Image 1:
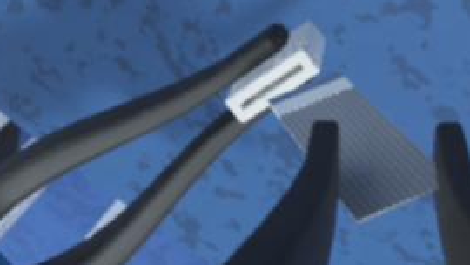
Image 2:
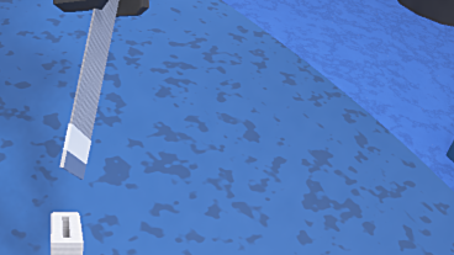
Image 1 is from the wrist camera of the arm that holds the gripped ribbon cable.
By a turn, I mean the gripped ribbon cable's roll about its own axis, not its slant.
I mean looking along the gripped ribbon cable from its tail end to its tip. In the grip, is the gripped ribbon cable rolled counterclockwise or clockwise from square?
counterclockwise
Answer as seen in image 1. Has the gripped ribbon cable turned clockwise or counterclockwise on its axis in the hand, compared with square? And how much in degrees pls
16° counterclockwise
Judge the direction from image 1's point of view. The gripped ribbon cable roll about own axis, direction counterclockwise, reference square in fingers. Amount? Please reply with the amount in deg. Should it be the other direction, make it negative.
16
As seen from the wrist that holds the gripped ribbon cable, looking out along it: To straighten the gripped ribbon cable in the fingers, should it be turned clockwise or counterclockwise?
clockwise
